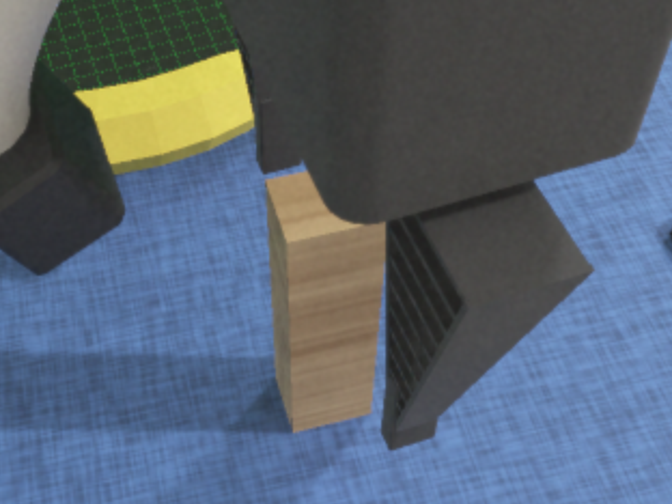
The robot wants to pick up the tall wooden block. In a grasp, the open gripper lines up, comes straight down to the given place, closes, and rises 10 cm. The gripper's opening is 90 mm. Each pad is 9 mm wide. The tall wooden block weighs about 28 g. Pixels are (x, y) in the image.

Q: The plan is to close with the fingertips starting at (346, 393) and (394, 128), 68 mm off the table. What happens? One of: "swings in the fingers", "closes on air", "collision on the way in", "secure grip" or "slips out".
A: slips out
